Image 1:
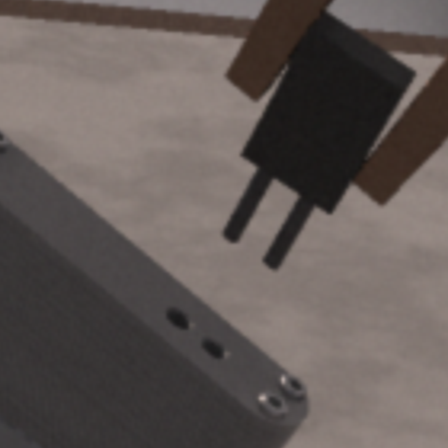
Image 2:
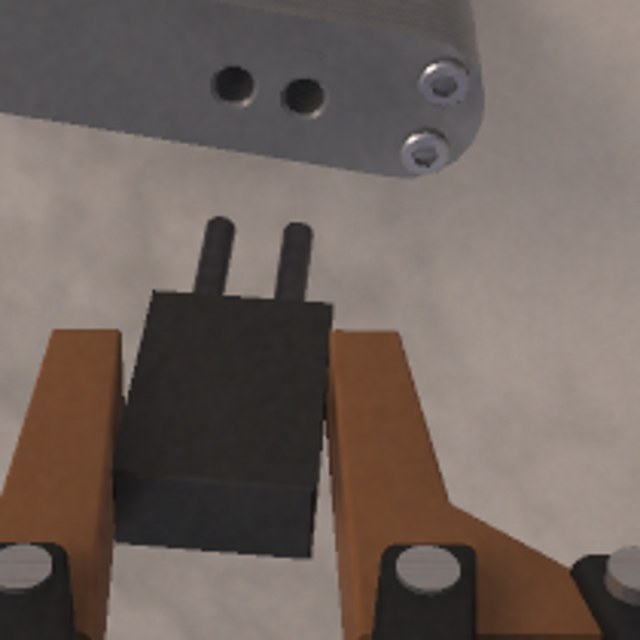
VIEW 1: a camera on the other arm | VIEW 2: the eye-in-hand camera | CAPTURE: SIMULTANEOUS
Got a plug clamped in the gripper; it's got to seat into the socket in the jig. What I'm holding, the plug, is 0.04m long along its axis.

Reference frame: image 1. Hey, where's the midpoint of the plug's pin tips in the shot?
(250, 250)
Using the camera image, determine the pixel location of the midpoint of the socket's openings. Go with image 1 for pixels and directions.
(197, 333)
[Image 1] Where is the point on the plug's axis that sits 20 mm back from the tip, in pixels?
(304, 155)
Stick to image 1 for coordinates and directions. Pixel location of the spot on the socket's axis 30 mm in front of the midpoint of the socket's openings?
(282, 204)
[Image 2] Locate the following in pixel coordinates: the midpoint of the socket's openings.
(269, 92)
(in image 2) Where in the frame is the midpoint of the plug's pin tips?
(259, 231)
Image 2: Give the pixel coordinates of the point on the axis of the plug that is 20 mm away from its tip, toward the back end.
(238, 360)
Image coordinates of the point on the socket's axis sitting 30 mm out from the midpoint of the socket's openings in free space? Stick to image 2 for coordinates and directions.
(257, 245)
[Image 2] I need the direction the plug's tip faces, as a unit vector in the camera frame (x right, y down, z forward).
[0.11, -0.66, 0.74]
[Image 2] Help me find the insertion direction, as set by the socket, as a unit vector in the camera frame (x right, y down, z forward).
[0.05, -0.63, 0.78]
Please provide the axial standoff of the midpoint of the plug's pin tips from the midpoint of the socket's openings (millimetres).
21.8
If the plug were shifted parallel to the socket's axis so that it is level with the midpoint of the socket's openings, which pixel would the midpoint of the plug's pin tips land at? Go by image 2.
(267, 123)
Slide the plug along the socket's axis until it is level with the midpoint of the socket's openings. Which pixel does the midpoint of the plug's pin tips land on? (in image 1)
(189, 342)
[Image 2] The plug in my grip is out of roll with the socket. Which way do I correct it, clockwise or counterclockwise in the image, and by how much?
Clockwise, by 9°.
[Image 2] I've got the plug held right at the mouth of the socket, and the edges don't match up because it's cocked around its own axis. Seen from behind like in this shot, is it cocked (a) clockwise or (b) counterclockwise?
b
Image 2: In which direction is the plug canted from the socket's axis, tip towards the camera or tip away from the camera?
towards
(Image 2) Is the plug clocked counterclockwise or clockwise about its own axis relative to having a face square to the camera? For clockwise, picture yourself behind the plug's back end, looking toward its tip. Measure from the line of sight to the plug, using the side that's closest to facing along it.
counterclockwise
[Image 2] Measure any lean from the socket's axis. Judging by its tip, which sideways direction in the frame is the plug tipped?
Right
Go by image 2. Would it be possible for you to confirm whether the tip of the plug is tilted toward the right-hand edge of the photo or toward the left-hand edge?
It is tilted toward the right-hand edge.
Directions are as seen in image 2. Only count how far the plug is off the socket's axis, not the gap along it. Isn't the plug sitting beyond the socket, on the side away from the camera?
Yes
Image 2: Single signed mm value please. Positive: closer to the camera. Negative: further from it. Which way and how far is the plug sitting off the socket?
-4.0
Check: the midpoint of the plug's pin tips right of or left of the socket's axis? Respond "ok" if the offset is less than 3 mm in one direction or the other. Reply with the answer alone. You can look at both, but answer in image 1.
ok
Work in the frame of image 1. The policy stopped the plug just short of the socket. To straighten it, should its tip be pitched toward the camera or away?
Its tip should be pitched toward the camera.
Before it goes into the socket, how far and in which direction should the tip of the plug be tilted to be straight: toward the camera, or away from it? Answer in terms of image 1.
3° toward the camera
